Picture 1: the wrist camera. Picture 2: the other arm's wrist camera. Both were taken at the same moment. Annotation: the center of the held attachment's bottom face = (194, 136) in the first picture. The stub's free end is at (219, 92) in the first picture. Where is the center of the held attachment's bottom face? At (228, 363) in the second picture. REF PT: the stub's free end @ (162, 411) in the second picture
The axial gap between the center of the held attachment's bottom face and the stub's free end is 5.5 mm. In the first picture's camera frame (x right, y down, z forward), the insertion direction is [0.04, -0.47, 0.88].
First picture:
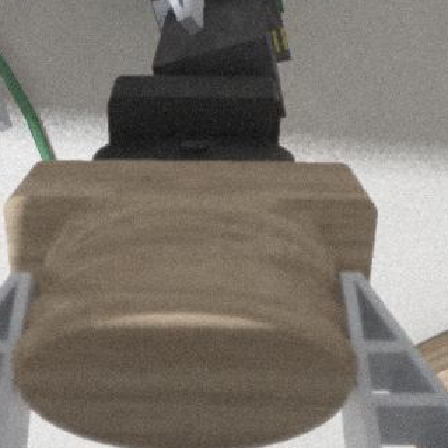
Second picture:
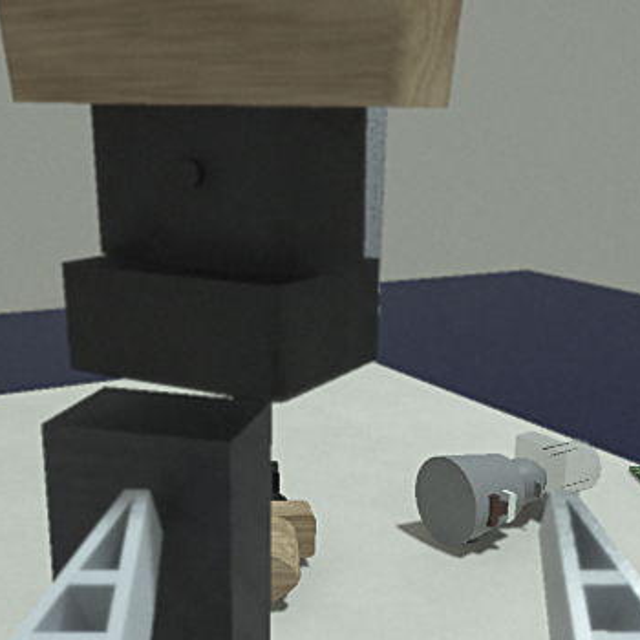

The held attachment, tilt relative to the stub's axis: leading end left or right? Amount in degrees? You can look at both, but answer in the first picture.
1° left

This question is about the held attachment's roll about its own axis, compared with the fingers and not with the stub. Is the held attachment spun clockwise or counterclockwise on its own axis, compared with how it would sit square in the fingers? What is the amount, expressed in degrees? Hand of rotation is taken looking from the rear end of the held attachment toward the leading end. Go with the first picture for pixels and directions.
0°

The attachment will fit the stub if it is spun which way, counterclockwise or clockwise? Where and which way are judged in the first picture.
counterclockwise

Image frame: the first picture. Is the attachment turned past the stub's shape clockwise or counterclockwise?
clockwise

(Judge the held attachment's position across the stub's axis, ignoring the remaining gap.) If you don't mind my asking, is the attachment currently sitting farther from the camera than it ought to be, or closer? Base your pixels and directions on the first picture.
farther

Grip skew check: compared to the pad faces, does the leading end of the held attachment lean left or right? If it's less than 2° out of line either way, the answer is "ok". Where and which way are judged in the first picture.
ok

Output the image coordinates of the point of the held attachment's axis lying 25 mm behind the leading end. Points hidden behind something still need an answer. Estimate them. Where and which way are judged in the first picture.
(192, 186)

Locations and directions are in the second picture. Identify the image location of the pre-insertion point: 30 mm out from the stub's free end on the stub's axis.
(154, 173)

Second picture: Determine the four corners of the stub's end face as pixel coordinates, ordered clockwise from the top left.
(40, 423), (104, 386), (272, 401), (230, 442)

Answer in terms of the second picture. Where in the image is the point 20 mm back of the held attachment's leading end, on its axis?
(223, 209)

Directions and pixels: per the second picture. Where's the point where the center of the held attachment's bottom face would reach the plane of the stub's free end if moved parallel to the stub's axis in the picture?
(228, 403)

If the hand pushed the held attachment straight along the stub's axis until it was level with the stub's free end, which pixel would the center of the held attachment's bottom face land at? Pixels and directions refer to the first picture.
(195, 126)

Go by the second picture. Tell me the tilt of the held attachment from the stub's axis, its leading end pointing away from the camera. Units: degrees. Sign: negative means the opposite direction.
0
